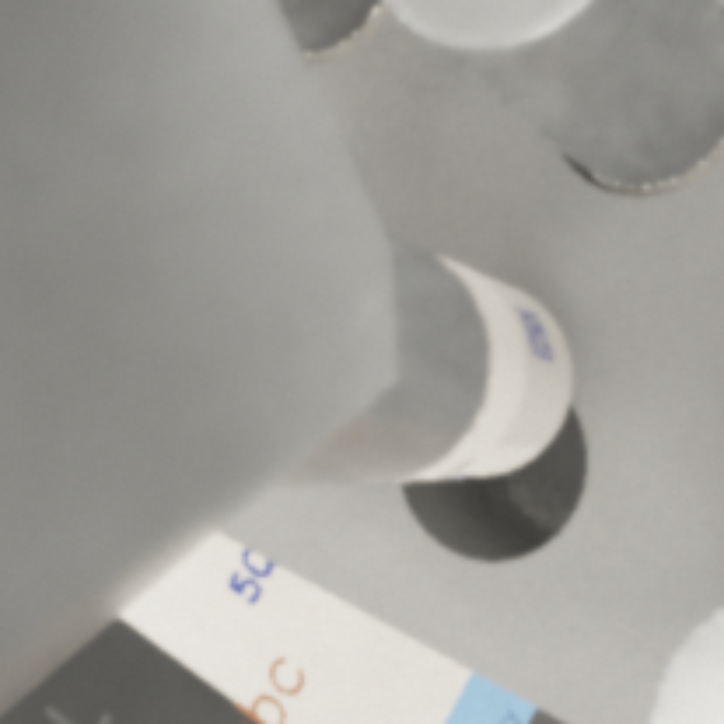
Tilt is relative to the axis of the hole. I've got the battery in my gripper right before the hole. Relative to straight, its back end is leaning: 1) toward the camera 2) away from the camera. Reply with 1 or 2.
1
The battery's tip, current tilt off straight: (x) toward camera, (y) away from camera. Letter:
y
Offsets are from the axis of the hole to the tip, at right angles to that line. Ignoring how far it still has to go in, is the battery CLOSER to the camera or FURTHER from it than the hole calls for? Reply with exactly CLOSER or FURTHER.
FURTHER
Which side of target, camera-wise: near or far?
Far.
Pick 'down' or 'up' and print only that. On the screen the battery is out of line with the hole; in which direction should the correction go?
down
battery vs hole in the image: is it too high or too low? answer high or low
high
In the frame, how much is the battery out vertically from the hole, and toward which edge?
8.9 mm, toward the top edge
